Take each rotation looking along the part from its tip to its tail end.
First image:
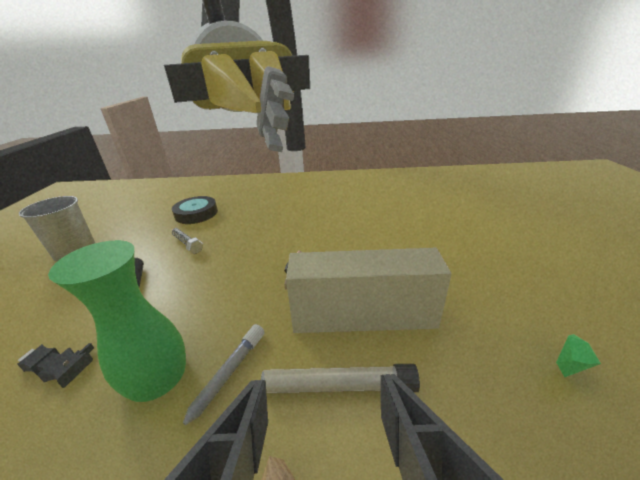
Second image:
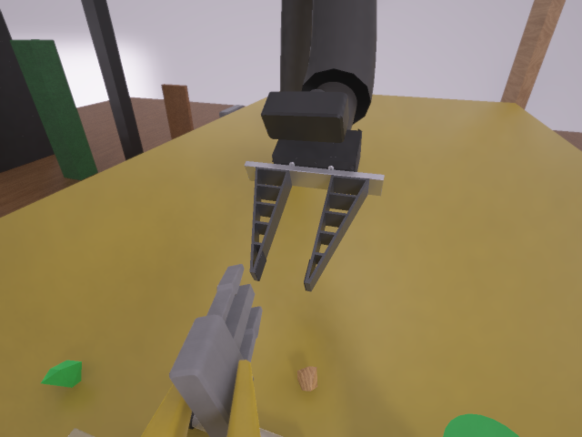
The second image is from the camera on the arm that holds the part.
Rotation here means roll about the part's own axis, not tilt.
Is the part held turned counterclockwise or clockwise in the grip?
clockwise

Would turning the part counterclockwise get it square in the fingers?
yes
